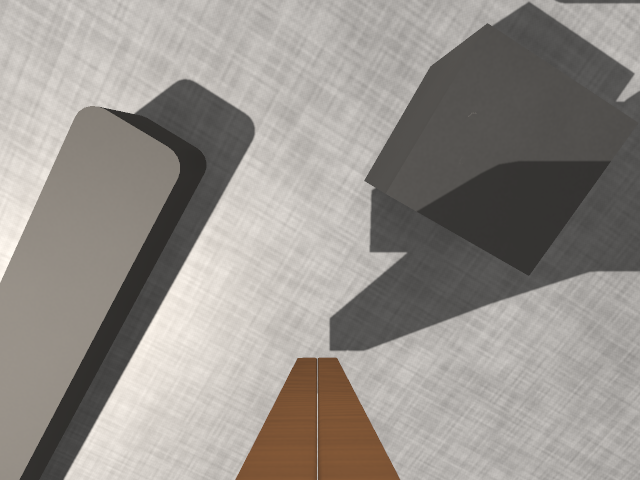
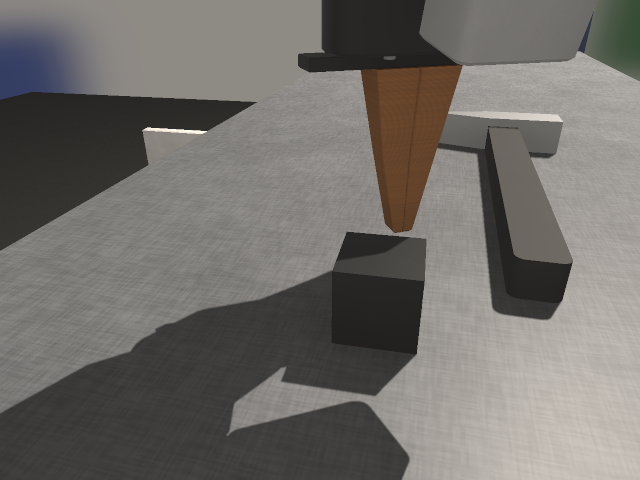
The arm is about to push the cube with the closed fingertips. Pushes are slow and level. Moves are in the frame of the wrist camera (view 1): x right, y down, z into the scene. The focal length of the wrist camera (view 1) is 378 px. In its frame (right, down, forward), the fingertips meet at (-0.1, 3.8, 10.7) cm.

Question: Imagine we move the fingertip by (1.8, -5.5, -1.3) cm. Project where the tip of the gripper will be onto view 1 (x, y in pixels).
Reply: (387, 171)

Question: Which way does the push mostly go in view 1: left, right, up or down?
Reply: up

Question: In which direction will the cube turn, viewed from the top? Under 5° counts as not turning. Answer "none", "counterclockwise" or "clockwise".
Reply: clockwise

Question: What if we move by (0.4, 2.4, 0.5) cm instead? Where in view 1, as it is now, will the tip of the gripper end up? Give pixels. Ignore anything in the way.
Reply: (330, 447)

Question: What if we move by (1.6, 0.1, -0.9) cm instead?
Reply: (378, 389)

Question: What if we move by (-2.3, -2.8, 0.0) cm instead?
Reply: (237, 275)

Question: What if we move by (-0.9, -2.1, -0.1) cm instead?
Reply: (284, 300)
